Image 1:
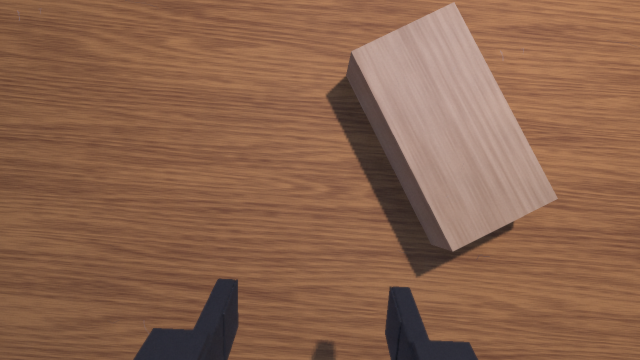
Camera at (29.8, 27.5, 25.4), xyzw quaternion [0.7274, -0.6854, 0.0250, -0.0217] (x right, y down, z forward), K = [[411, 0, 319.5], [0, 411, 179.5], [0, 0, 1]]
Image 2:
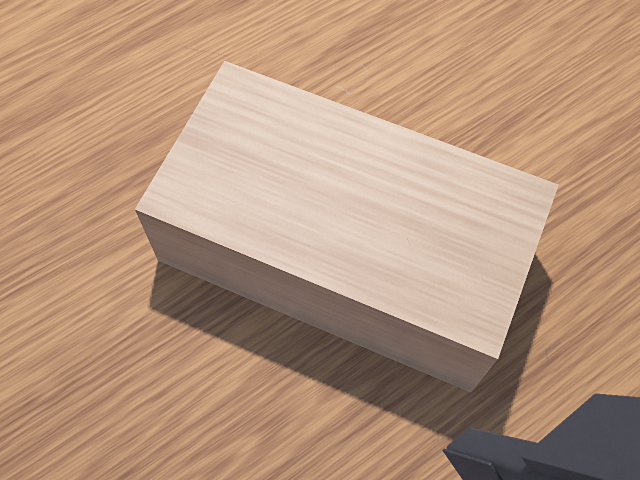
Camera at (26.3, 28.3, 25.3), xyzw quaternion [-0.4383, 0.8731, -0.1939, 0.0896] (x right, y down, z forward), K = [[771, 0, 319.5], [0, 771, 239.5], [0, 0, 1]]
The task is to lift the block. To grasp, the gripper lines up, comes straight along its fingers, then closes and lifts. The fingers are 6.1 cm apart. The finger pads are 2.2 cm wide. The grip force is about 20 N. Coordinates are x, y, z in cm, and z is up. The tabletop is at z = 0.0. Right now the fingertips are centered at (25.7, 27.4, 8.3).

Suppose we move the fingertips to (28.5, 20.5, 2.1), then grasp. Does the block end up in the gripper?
No.

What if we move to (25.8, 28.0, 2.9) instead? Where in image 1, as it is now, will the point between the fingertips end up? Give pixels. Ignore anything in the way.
(304, 280)

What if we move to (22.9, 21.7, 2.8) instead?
(418, 342)

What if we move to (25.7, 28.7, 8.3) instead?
(280, 304)

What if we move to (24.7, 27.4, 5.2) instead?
(313, 313)

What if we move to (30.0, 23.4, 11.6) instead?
(438, 207)

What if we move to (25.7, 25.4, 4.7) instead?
(353, 291)

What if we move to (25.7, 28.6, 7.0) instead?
(287, 299)
